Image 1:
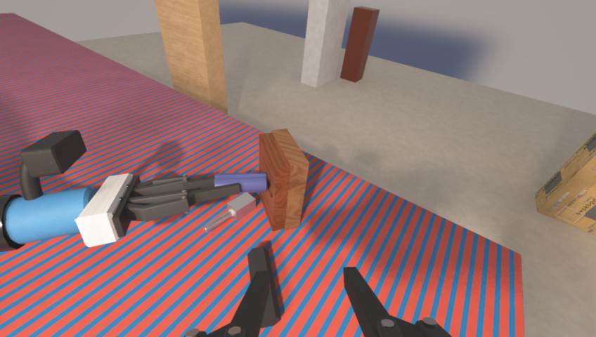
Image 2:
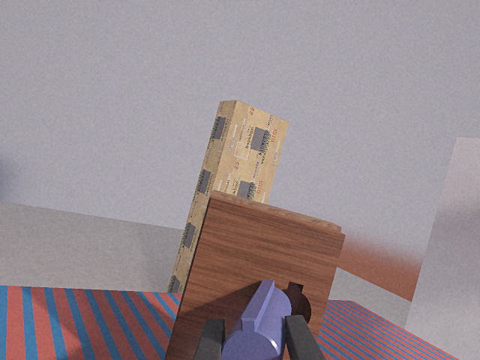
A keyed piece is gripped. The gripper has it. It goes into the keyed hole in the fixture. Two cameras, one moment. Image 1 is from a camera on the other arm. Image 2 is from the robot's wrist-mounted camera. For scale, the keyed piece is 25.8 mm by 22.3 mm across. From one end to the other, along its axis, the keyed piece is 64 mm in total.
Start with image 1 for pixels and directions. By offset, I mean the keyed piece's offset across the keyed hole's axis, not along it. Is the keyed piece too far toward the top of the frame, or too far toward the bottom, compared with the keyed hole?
Too far toward the top
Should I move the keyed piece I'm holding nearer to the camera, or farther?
I should move it nearer.
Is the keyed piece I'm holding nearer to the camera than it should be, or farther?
It's farther than it should be.
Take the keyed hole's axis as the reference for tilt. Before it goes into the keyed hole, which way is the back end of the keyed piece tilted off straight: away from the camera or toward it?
The back end is tilted 8° away from the camera.
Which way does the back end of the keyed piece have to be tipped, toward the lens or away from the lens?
Toward the lens
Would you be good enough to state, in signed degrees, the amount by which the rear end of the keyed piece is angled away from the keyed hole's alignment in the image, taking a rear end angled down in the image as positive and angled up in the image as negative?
-8°
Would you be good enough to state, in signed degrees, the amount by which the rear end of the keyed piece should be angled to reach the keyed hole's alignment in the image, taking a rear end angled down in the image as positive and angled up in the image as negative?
+8°
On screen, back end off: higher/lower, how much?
Higher, 8°
